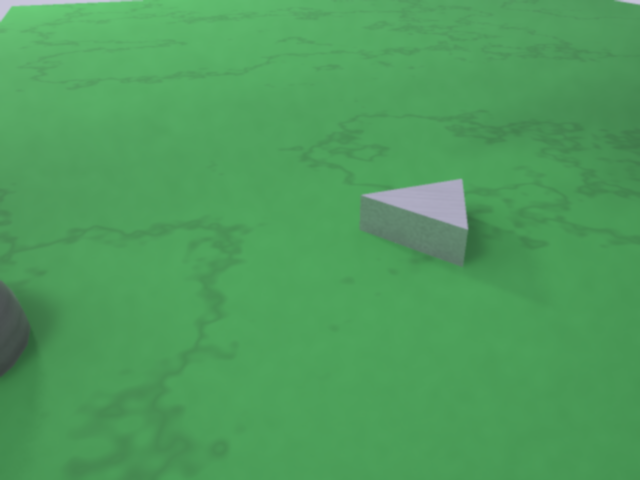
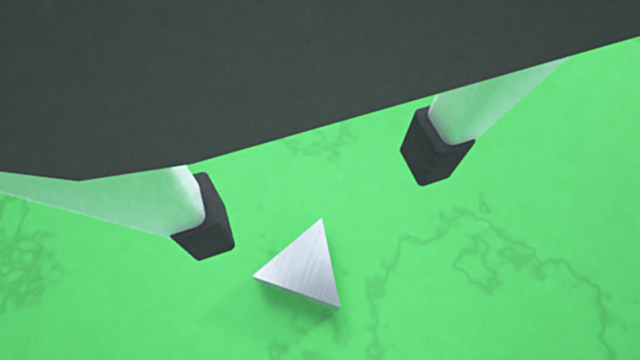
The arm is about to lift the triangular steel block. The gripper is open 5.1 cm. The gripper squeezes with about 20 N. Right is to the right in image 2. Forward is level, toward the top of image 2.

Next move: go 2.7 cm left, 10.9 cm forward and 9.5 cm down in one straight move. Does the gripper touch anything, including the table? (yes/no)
yes
